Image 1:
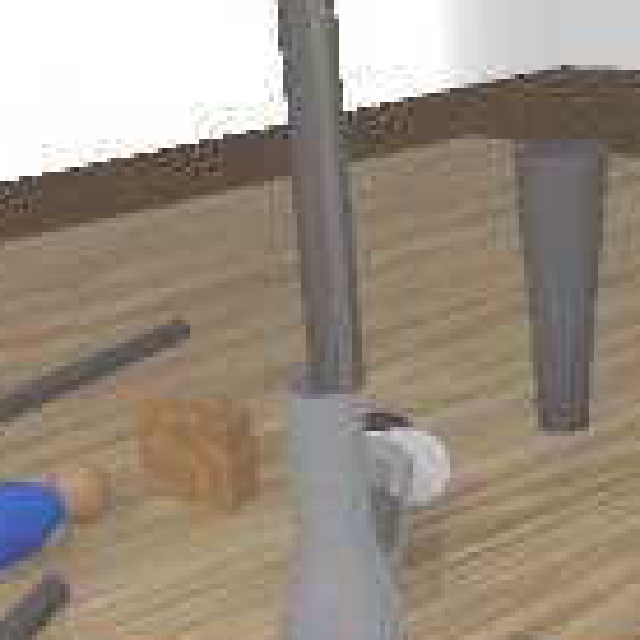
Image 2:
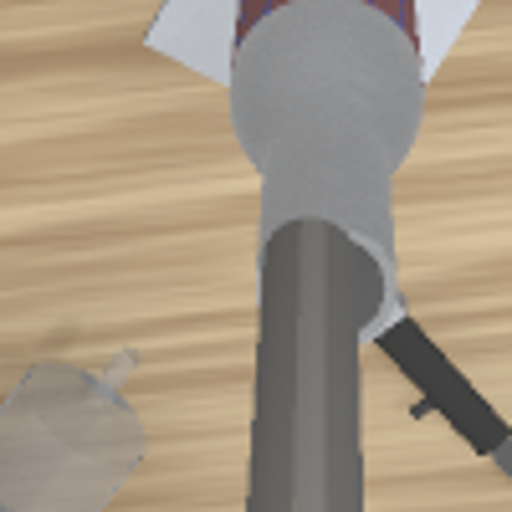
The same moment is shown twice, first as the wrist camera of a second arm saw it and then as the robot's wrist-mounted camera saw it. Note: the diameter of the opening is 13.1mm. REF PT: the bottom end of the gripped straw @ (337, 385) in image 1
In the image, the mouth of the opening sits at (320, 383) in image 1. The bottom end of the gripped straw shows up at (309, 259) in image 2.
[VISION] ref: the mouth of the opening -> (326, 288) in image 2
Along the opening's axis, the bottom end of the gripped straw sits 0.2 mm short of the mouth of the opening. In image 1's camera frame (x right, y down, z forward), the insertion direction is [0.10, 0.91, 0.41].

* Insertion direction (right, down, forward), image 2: [0.00, -0.39, 0.92]
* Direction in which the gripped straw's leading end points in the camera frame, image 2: [0.00, -0.39, 0.92]
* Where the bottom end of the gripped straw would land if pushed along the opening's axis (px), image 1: (337, 386)

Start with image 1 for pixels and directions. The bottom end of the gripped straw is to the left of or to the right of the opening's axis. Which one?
Right

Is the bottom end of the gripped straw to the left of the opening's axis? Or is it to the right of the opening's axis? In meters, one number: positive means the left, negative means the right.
-0.003

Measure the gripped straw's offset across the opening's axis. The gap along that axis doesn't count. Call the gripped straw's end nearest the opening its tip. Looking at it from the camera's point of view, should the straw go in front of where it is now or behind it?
behind

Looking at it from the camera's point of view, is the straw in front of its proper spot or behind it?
front
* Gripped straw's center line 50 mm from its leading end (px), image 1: (315, 117)
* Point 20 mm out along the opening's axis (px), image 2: (326, 382)
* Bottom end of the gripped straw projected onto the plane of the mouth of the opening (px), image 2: (309, 259)
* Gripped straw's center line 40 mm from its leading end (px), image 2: (305, 462)
